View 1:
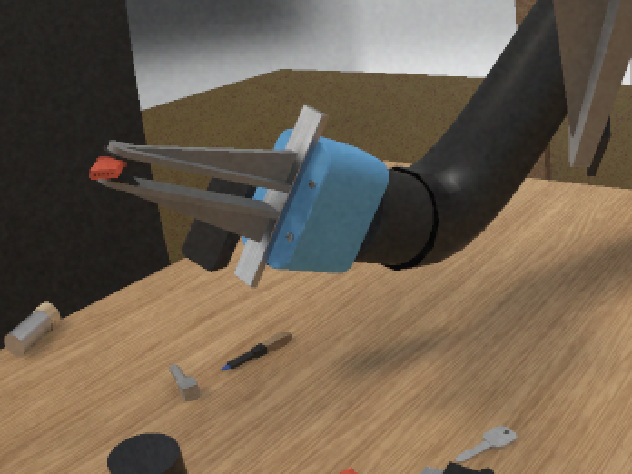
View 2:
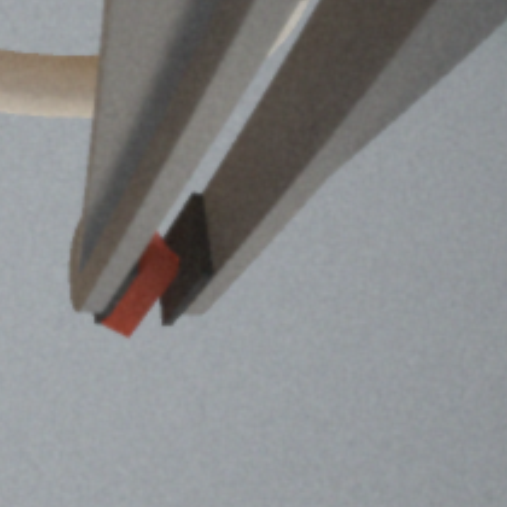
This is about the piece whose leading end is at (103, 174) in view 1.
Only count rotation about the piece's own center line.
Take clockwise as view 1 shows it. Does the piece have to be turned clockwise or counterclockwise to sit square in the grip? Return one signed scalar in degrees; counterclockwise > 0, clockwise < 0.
-27
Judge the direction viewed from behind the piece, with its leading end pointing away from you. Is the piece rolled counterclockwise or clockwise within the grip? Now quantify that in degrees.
clockwise, 27°
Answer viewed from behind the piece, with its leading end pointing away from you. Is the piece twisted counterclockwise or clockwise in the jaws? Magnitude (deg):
clockwise, 27°
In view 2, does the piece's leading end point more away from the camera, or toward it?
away
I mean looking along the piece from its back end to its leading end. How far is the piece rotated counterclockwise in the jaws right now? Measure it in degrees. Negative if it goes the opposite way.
-27
